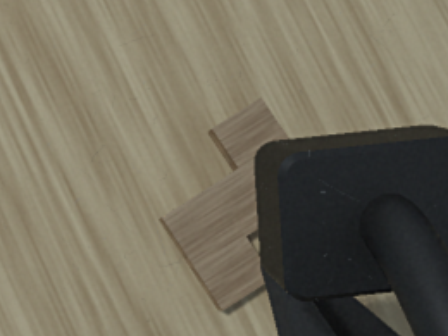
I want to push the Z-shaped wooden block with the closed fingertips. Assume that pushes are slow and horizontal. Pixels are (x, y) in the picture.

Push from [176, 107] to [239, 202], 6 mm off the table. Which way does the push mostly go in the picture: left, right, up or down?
down

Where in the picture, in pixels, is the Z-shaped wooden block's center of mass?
[239, 203]

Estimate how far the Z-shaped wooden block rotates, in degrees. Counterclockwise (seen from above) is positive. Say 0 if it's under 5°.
0
